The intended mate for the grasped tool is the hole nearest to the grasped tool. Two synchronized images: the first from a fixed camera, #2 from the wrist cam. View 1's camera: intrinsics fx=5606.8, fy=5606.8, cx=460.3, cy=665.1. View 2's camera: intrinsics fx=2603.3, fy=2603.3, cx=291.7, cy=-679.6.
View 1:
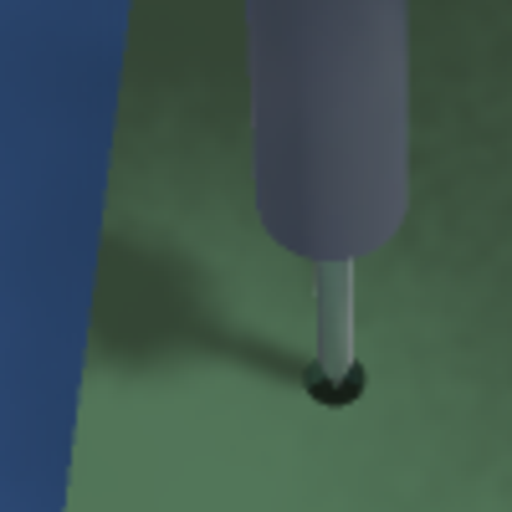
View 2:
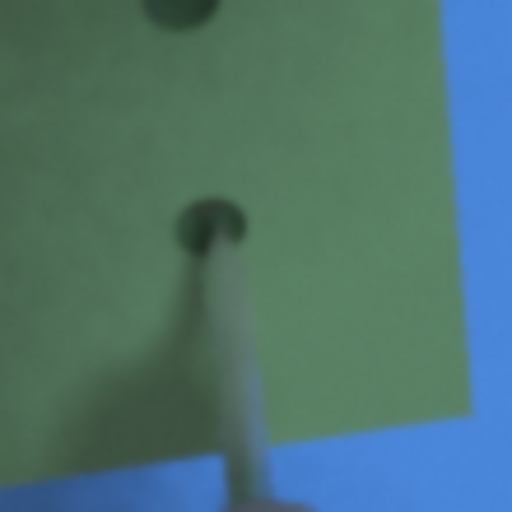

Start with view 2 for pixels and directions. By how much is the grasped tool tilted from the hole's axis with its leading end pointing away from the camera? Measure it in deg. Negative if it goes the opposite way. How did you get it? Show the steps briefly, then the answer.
If it were straight, the grasped tool would be seen about 42° from end-on
It's seen about 42° from end-on
Its rear end leans 42 - 42 = 0°
=> 0

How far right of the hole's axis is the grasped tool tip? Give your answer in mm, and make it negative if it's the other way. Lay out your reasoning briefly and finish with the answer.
Leading end at (219,226), hole at (210,227)
Gap along the axis ≈ 0.2 mm
Pushed straight in, it lands at (219,223)
Its miss has a component of 9.0 px right
Scale that way ≈ 20.56 px/mm
Offset = 9.0 / 20.56 = 0.4 mm
=> 0.4
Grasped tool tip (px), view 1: (336,384)
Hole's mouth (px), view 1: (334,379)
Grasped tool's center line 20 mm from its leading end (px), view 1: (331,201)
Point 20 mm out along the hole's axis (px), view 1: (332,196)
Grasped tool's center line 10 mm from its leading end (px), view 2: (237,382)
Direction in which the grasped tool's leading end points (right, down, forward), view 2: [-0.11, -0.39, 0.91]
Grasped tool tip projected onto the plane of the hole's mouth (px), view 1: (336,386)
